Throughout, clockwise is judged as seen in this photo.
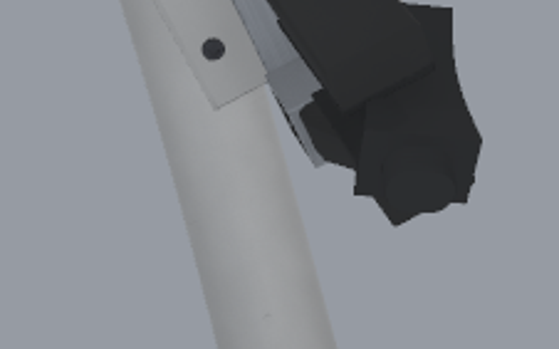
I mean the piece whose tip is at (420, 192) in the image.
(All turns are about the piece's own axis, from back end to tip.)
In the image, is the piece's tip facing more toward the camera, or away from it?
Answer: toward
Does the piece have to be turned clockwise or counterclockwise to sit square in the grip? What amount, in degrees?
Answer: counterclockwise, 27 deg
